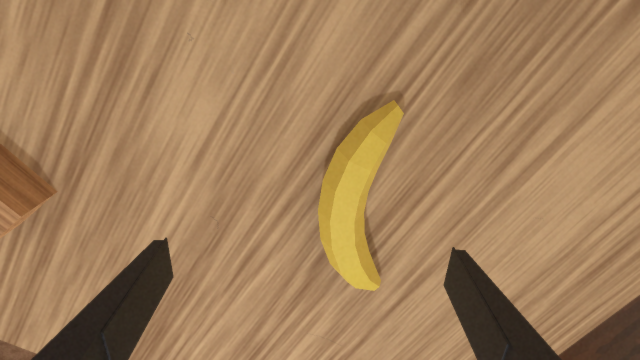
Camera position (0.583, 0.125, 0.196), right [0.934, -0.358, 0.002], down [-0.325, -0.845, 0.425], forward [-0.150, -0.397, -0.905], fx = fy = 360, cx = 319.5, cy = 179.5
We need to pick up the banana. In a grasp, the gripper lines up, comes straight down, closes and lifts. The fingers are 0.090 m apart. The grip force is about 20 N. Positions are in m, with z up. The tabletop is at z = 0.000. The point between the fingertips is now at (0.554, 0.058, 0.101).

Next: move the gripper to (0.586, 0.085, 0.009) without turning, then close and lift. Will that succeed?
No.
